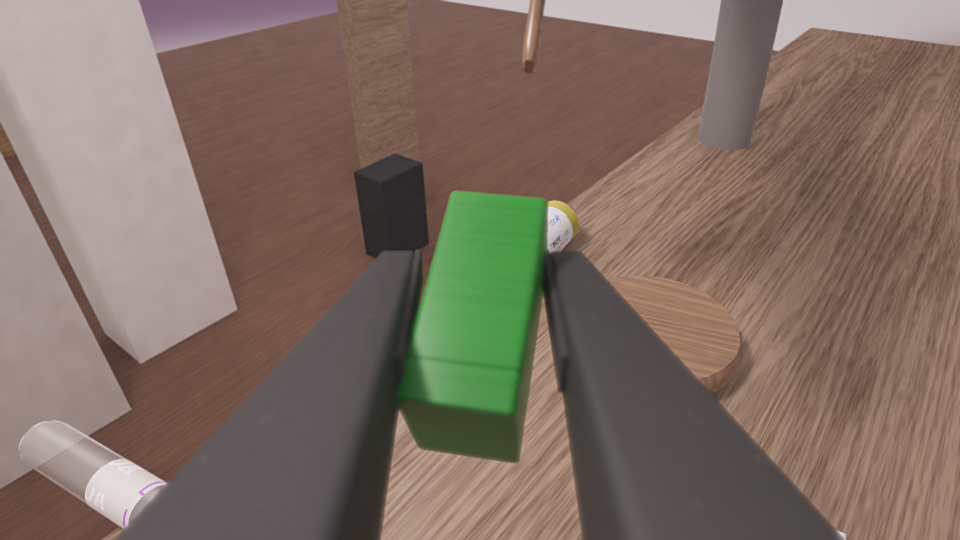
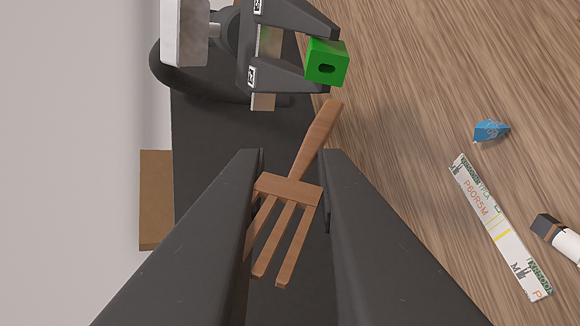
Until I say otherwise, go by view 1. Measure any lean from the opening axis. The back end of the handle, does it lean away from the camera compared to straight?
No
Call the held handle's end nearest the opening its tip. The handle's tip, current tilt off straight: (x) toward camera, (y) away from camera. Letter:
y
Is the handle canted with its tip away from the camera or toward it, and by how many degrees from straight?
Tip away from the camera, 13.0°
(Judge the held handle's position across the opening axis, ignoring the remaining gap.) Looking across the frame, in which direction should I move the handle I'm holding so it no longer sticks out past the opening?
To the right.
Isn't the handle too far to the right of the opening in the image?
No
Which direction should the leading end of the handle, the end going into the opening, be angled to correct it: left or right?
left
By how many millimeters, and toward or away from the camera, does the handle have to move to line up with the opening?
2.0 mm toward the camera.
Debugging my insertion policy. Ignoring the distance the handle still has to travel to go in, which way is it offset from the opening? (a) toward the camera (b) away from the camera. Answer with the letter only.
b
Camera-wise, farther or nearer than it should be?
Farther
